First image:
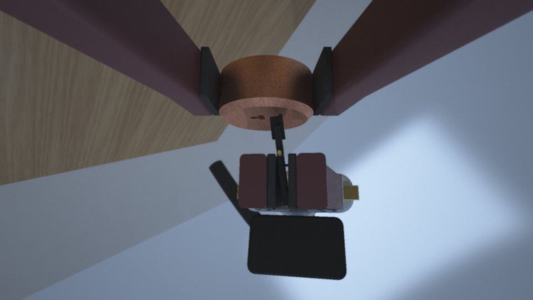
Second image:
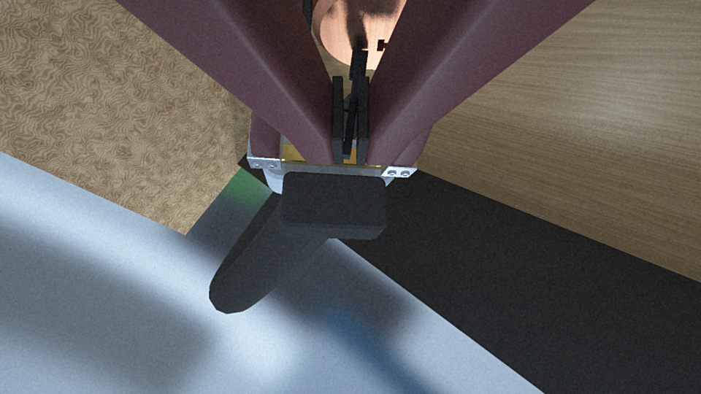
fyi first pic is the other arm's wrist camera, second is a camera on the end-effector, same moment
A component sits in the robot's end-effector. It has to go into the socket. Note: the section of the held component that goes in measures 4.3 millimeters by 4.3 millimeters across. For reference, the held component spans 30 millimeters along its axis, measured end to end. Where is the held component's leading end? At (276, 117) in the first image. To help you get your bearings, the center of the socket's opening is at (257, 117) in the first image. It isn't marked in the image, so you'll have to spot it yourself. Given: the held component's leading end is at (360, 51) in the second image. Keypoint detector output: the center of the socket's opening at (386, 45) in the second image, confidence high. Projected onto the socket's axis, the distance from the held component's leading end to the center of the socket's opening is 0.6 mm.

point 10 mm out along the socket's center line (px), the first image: (257, 145)
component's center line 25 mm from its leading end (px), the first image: (284, 190)
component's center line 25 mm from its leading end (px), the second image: (348, 139)
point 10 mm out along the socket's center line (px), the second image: (386, 79)
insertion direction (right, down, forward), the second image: [0.01, -0.98, 0.21]
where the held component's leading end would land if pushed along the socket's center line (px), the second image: (360, 49)
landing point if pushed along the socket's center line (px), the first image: (276, 115)

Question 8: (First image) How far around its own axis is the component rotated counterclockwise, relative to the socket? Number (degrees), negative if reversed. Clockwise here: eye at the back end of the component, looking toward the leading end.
-1

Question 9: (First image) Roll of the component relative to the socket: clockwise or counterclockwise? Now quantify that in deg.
clockwise, 1°

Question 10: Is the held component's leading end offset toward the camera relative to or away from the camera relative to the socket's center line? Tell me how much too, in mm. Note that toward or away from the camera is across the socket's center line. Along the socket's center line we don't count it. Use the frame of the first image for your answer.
toward, 3 mm

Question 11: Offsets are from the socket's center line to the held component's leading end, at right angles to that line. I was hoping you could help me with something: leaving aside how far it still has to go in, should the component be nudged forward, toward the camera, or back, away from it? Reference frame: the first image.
back

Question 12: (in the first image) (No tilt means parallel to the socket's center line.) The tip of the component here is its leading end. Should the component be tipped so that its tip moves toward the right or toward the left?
Its tip should move toward the right.

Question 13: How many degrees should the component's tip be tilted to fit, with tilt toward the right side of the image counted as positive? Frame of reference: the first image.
6°

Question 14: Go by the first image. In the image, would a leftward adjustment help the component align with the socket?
Yes

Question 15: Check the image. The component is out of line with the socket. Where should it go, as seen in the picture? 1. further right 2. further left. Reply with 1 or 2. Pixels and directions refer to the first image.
2

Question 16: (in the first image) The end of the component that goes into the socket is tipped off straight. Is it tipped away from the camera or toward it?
away

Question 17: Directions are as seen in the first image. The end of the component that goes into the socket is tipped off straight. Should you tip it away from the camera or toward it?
toward

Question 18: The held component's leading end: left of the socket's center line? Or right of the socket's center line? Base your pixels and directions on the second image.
left

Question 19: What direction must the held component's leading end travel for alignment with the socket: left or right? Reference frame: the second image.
right
